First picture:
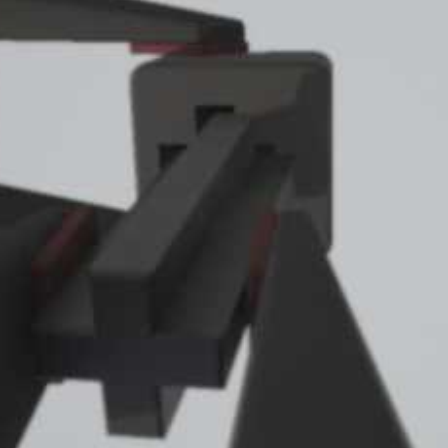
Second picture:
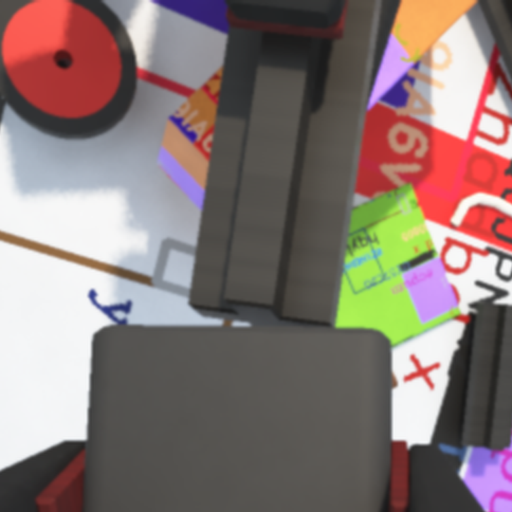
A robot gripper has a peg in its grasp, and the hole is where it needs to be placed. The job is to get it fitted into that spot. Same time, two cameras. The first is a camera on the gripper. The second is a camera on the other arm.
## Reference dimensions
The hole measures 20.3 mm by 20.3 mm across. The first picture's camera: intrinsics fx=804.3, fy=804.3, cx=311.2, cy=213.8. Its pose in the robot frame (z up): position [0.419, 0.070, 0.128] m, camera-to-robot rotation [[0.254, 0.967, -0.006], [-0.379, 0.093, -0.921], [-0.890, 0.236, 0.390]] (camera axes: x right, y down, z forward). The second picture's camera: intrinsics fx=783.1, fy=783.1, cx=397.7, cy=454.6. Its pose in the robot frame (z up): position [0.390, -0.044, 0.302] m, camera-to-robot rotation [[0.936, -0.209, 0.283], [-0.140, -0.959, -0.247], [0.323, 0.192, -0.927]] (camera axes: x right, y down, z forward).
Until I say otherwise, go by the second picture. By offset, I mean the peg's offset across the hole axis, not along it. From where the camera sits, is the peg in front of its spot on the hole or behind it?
behind
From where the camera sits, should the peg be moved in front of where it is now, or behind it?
in front
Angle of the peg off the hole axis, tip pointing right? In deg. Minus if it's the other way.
-6
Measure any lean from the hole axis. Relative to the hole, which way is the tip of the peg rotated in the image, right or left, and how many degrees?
Left, 6 degrees
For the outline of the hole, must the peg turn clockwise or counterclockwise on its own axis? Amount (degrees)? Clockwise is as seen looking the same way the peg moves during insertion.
1 degree counterclockwise
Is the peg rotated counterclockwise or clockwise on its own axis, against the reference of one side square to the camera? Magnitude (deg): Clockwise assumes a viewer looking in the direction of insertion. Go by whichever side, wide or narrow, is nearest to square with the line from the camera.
13 degrees clockwise
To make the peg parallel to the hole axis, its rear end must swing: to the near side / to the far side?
Far side
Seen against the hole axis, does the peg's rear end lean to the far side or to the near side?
Near side
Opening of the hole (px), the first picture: (216, 163)
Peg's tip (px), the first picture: (237, 170)
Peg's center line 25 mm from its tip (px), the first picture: (203, 228)
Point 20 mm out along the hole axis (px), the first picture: (197, 189)
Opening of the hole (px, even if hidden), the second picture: (256, 354)
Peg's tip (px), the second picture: (262, 321)
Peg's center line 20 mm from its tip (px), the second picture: (282, 182)
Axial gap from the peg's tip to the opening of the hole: 5.7 mm
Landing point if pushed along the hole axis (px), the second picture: (261, 361)
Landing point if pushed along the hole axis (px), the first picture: (240, 163)
